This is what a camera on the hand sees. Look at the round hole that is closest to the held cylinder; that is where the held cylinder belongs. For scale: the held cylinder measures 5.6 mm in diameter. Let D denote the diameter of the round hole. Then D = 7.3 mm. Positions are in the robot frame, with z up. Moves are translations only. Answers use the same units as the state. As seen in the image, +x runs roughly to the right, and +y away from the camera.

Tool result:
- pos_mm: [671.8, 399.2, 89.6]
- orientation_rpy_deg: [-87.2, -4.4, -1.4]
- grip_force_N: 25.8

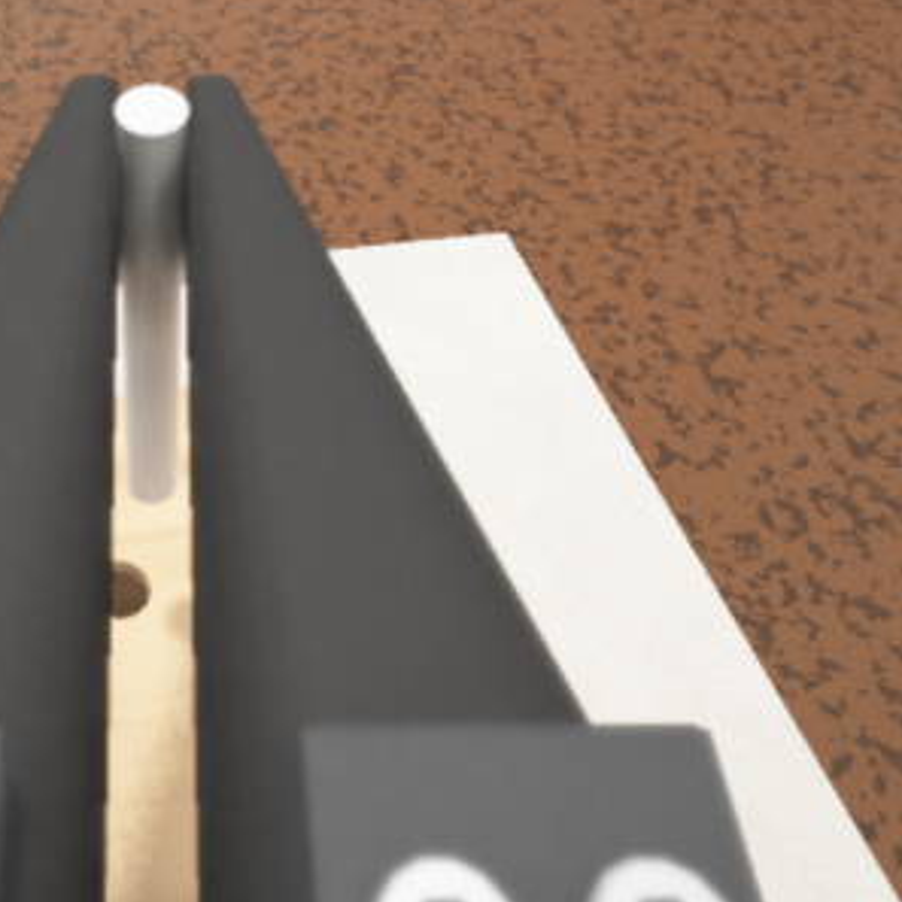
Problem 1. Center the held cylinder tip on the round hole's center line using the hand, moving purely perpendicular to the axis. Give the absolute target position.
[669.7, 399.4, 89.6]

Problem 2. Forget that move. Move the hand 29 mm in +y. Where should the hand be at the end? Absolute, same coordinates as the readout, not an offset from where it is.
[671.8, 428.2, 89.6]
